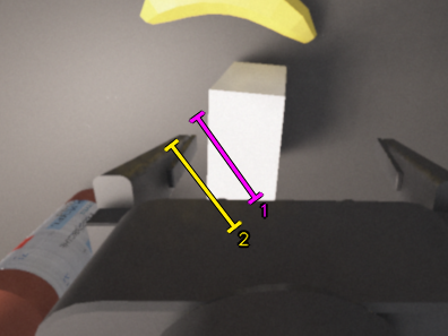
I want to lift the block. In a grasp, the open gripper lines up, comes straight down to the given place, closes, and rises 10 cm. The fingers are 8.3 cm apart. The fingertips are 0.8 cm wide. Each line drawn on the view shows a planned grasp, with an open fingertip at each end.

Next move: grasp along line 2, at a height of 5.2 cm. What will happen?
It slips out as the fingers close.
